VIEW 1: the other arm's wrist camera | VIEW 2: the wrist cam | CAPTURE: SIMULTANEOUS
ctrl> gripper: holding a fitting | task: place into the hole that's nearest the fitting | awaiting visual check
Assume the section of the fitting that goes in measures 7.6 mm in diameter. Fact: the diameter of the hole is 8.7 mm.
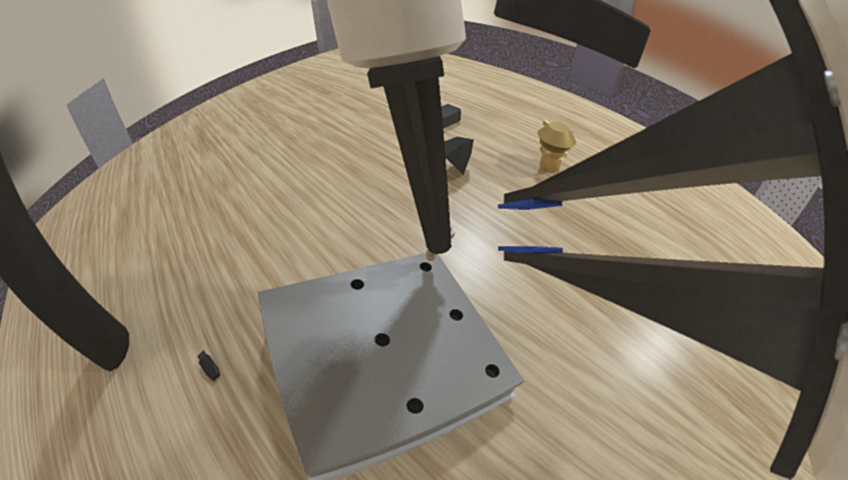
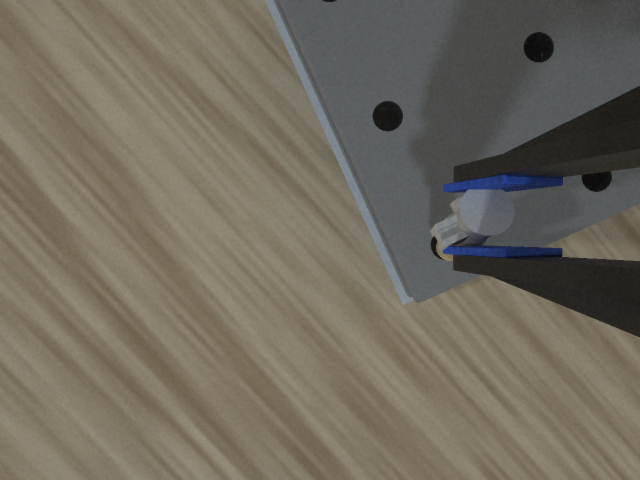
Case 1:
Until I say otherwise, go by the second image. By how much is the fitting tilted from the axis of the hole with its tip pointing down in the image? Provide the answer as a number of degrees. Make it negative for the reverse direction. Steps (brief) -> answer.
Tip at [449, 248]
30 mm back along its center line: [479, 217]
If it were straight, that would be at [480, 251]
The difference has a component of 34.8 px up in the image
At about 4.34 px/mm, that's 34.8 / 4.34 = 8.0 mm
Its rear end leans asin(8.0 / 30) = 15° that way, so its tip points down in the image
So: 15

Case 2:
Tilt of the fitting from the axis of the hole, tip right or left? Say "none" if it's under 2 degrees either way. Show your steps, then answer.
Tip at [449, 248]
30 mm back along its center line: [479, 217]
If it were straight, that would be at [480, 251]
The difference has a component of 0.3 px right
At about 4.35 px/mm, that's 0.3 / 4.35 = 0.1 mm
Its rear end leans asin(0.1 / 30) = 0° that way
So: none

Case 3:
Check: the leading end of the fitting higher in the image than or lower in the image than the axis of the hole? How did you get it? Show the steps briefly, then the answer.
Tip at [449, 248], hole at [445, 244]
Gap along the axis ≈ 9.9 mm
Pushed straight in, it lands at [441, 247]
Its miss has a component of 2.4 px down in the image
Scale that way ≈ 3.27 px/mm
Offset = 2.4 / 3.27 = 0.7 mm
So: Lower
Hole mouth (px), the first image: [425, 266]
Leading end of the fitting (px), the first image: [430, 256]
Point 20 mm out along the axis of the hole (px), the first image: [431, 246]
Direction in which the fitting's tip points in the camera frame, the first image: [-0.17, 0.52, 0.84]
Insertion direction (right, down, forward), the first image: [-0.17, 0.73, 0.67]
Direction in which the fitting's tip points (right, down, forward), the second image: [0.00, 0.26, 0.97]
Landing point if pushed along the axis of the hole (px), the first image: [427, 266]

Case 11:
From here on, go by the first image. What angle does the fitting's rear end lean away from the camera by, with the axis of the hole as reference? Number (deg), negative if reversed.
-15

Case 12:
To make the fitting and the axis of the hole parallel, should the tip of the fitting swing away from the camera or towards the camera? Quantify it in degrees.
Towards, 15 degrees
